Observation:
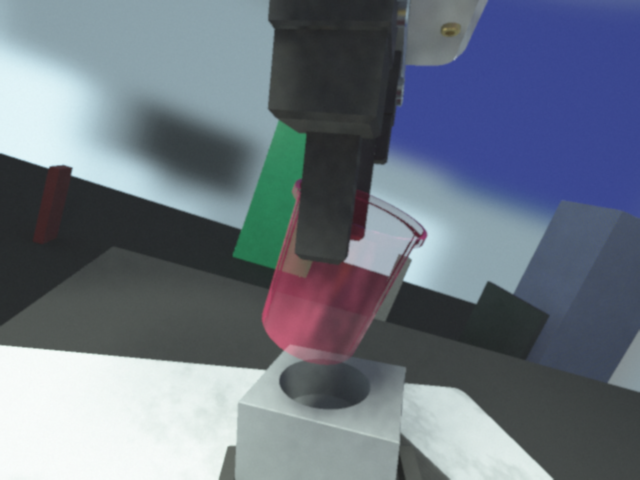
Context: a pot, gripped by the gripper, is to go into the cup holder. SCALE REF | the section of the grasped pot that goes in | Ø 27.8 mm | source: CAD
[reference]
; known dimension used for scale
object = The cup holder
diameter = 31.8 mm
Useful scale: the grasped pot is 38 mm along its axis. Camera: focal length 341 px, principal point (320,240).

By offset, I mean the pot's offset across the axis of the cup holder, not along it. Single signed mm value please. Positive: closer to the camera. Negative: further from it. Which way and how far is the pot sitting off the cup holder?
20

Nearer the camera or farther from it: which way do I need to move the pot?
Farther from it.

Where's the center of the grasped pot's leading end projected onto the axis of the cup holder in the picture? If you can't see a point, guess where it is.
(330,305)

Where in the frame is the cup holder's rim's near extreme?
(323,409)

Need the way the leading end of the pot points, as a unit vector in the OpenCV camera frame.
[-0.34, 0.87, 0.36]

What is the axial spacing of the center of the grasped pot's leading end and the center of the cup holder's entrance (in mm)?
27

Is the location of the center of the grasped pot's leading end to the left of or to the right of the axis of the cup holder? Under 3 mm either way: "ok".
left

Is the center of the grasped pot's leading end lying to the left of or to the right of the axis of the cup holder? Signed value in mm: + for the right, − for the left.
-6

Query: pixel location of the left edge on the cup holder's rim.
(279,377)

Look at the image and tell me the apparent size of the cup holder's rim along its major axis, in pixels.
92

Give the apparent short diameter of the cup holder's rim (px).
50

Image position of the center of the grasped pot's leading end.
(310,326)

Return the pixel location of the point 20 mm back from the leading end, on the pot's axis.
(335,267)

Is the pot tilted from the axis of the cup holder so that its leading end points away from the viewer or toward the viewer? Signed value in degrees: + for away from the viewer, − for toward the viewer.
14

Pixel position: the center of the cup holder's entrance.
(324,380)

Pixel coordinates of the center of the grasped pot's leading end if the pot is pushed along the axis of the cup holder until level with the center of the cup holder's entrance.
(304,416)

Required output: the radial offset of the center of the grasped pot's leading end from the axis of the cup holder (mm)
21
